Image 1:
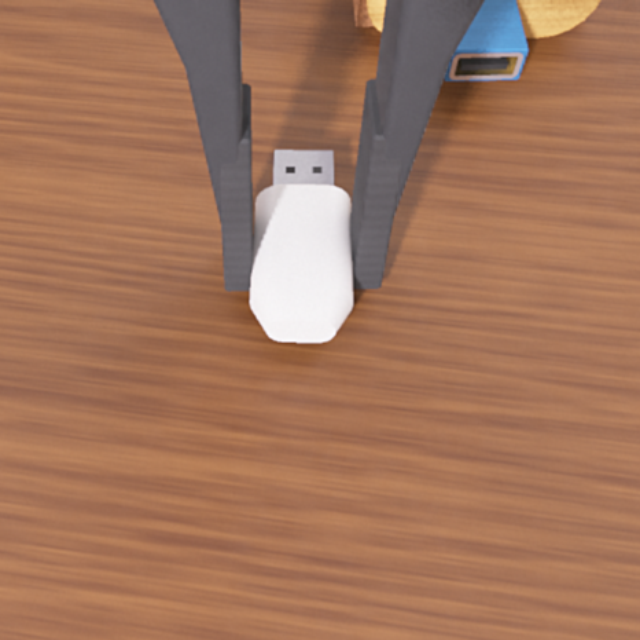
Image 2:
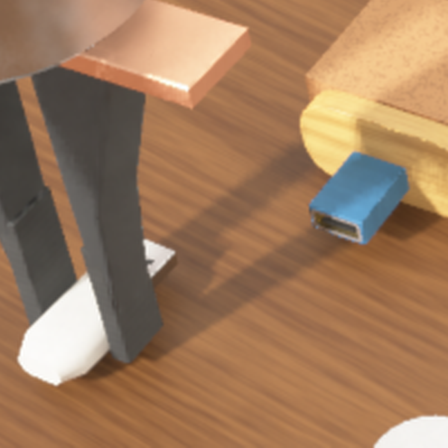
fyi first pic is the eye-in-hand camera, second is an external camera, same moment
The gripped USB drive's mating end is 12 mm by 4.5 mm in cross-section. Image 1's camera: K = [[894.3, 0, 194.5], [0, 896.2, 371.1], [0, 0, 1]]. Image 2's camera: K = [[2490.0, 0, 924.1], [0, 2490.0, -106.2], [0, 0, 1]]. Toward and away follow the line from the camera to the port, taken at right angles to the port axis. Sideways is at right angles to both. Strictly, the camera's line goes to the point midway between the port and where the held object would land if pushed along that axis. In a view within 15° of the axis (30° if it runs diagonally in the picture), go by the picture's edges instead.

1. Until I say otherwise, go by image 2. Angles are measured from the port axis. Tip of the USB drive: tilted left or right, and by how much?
Right by 3°
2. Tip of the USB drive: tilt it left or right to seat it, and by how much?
Left by 3°
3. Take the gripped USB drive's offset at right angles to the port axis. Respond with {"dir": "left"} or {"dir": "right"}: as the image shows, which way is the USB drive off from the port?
{"dir": "left"}
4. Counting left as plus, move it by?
-30.0 mm
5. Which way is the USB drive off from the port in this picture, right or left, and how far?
Left, 30.0 mm
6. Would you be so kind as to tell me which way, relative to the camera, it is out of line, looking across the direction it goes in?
Away from the camera
